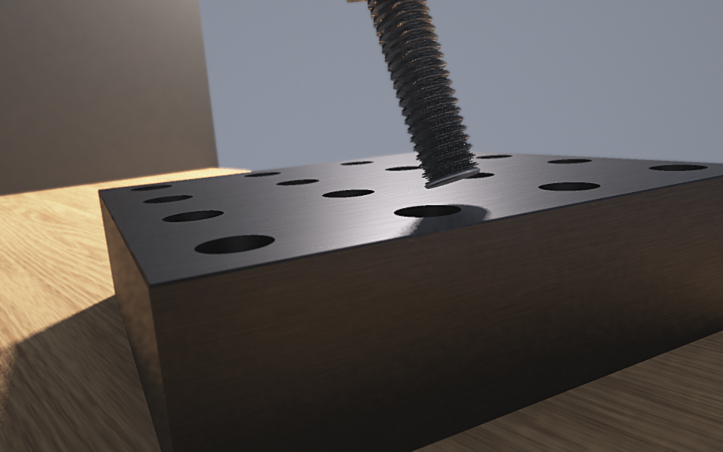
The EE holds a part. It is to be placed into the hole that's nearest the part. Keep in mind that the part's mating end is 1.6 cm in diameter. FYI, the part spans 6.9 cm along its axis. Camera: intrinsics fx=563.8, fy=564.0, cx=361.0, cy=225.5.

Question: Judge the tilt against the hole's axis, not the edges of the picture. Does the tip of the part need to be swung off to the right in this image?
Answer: No.
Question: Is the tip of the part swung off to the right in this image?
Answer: Yes.
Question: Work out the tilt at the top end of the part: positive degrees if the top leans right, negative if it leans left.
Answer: -15°
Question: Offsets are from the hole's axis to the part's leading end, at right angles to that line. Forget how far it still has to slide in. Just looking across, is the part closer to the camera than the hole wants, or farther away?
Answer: farther away
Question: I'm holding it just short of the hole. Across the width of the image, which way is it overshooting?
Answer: To the right.
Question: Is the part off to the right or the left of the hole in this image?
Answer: The right
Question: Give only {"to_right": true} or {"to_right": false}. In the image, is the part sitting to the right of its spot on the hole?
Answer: {"to_right": true}
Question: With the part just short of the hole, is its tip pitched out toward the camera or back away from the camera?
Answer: Out toward the camera
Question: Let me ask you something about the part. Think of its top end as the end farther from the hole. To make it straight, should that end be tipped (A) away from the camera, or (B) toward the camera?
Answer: B
